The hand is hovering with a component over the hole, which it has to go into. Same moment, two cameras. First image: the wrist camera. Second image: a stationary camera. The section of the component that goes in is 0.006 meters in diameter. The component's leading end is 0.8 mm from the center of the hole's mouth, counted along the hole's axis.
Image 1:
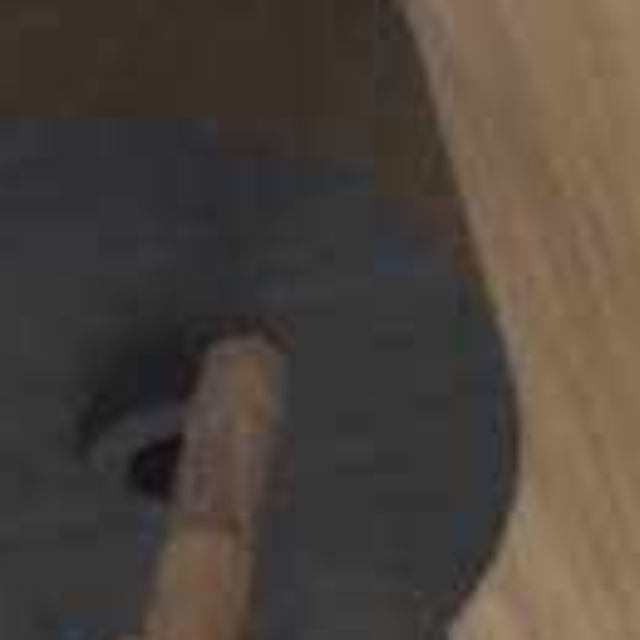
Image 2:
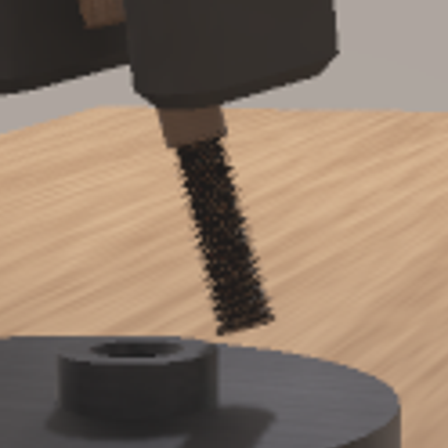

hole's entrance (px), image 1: x=179, y=478
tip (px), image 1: x=245, y=370
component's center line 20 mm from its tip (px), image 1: x=200, y=589
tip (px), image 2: x=246, y=327
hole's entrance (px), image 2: x=136, y=349
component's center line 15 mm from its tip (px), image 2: x=204, y=168
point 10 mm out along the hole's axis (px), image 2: x=134, y=238
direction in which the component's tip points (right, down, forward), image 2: [0.25, 0.96, 0.08]
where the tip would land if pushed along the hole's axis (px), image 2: x=246, y=336
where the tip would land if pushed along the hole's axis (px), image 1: x=243, y=362
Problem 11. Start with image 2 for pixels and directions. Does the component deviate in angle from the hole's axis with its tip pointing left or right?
right
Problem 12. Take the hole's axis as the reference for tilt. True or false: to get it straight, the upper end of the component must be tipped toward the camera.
True
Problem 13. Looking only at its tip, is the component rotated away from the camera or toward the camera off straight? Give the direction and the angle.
Toward the camera, 6°
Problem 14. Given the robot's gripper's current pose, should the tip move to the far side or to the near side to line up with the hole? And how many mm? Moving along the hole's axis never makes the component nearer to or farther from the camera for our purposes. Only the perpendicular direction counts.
near side, 5 mm
